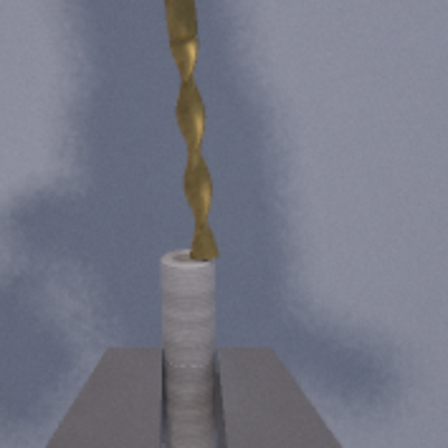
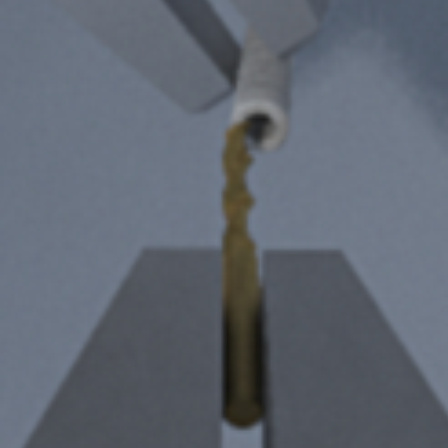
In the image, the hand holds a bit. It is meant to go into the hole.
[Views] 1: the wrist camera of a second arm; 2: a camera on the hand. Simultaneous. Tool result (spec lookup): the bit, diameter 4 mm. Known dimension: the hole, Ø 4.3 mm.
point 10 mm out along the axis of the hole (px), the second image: [254, 168]
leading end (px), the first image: [204, 257]
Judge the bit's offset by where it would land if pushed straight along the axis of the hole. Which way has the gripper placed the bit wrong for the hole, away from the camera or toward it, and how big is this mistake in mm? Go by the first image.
Toward the camera, 2 mm.
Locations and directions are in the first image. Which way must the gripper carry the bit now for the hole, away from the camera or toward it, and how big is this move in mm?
Away from the camera, 2 mm.
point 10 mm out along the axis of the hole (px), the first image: [187, 187]
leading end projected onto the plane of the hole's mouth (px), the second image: [237, 128]
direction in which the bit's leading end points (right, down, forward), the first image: [0.10, 0.98, 0.16]
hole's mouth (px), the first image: [188, 256]
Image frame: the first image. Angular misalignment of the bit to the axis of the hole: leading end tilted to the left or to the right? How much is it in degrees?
5 degrees right
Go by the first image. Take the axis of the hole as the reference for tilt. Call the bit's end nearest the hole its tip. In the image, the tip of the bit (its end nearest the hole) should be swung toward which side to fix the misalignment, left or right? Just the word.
left
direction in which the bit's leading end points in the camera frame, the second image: [0.02, -0.34, 0.94]
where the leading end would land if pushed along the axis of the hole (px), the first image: [204, 260]
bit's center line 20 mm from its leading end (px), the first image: [190, 114]
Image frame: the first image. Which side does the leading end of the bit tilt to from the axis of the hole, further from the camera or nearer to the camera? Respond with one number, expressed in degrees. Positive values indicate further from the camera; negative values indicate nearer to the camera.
-1
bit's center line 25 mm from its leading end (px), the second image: [239, 233]
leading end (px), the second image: [237, 130]
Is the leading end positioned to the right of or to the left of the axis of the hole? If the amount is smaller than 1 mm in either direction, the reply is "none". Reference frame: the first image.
right
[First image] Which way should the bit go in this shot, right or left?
It should go left.
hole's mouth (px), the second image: [259, 128]
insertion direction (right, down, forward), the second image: [0.10, -0.37, 0.92]
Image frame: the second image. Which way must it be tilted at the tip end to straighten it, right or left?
right
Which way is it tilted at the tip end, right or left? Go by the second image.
left
